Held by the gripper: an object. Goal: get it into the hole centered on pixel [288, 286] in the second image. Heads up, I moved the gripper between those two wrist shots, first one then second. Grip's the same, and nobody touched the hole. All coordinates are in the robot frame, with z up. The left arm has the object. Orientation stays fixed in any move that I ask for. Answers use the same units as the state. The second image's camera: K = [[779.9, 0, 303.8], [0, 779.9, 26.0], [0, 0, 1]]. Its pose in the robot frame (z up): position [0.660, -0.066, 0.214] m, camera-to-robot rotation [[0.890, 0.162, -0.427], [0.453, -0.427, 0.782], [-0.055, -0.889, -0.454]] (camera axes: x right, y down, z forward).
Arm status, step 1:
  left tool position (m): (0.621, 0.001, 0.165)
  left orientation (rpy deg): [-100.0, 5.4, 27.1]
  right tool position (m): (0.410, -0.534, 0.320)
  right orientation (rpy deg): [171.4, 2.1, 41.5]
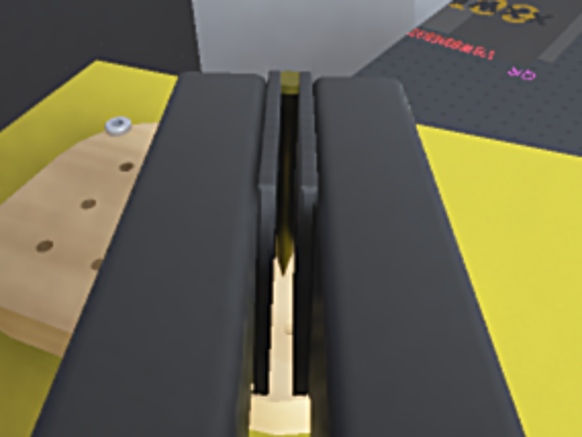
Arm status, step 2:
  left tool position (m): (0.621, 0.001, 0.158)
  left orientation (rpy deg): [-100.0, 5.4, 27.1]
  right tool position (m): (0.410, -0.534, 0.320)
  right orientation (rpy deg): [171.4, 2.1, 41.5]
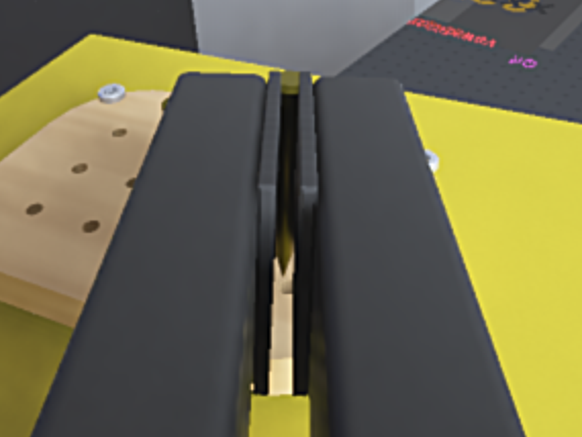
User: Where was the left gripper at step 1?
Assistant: (0.621, 0.001, 0.165)
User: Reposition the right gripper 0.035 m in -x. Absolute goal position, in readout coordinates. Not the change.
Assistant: (0.375, -0.534, 0.320)
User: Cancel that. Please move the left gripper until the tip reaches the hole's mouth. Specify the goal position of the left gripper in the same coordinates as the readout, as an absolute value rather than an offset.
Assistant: (0.619, 0.005, 0.152)
